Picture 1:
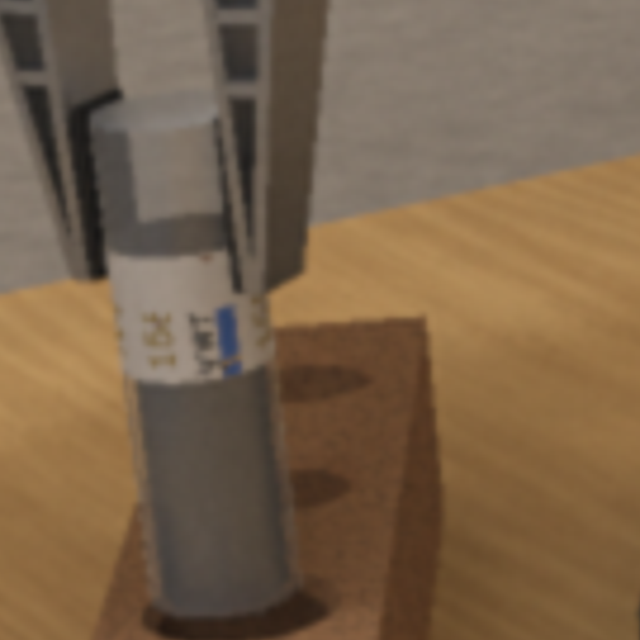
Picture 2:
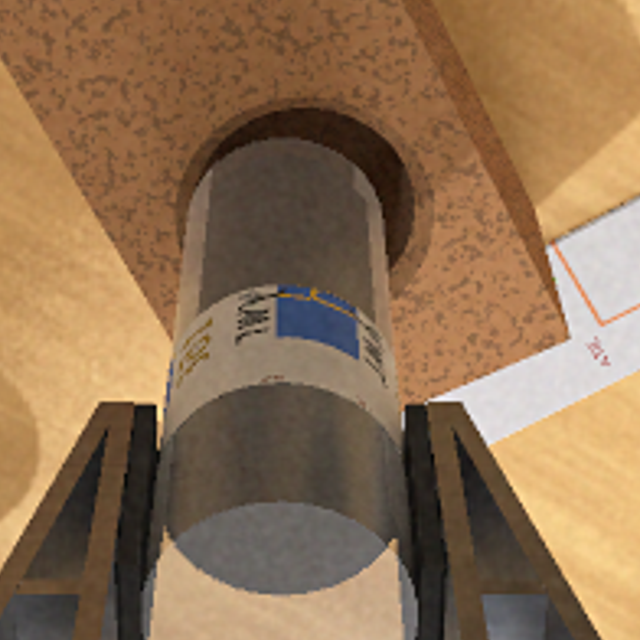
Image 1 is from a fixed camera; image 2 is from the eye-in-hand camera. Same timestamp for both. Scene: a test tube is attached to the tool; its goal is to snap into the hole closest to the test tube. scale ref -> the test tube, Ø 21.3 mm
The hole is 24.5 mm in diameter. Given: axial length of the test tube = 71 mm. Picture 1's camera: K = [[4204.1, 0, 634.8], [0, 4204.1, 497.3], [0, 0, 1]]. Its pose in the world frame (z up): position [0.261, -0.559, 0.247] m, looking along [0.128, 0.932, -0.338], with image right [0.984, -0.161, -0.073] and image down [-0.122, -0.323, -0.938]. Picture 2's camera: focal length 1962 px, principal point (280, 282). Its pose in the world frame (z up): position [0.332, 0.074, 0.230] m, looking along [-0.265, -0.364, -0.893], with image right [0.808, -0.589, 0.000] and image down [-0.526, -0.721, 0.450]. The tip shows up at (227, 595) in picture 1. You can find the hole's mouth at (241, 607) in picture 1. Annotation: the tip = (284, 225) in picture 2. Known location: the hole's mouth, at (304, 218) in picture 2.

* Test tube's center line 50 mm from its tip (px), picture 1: (185, 257)
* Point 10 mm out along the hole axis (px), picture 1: (234, 541)
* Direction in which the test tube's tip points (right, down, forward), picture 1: [0.08, 0.94, 0.34]
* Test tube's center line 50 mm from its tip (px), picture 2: (281, 472)
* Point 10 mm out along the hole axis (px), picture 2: (305, 258)
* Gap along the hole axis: 2 mm
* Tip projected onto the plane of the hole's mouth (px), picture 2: (284, 219)
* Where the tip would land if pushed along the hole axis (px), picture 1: (228, 606)
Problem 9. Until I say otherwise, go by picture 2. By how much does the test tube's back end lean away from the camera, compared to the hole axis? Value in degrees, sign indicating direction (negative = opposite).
0
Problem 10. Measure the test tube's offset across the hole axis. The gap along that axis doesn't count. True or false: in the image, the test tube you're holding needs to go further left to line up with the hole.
False
